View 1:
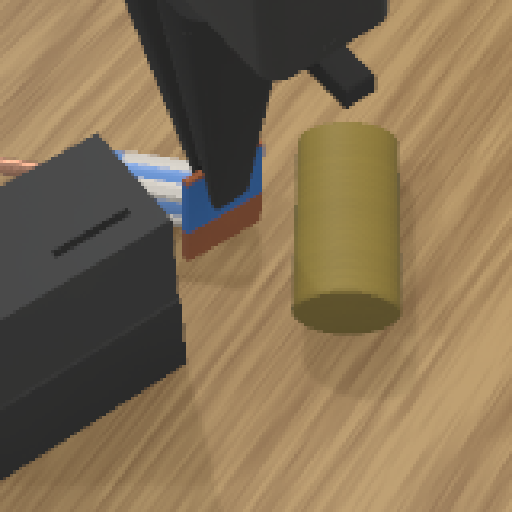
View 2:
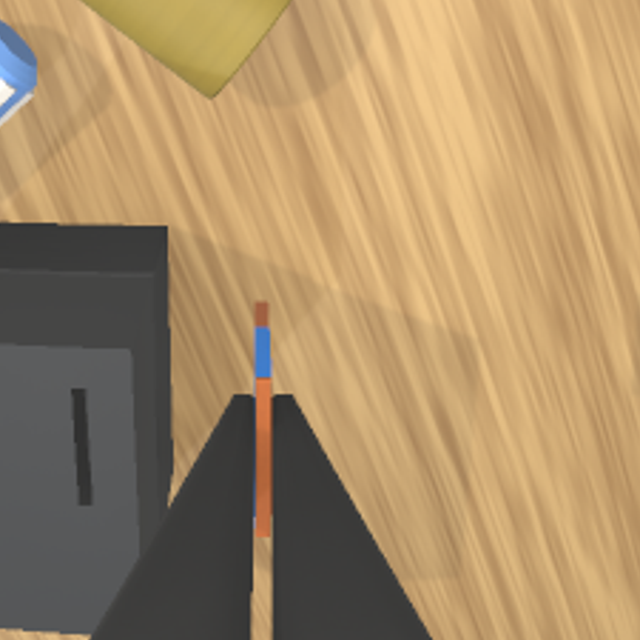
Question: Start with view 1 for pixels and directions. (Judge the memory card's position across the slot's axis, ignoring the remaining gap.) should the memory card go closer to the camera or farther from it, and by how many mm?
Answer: farther from the camera, 17.1 mm
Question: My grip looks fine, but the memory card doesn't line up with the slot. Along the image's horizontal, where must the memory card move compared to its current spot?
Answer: To the left of it.
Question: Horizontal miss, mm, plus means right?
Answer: 35.0 mm
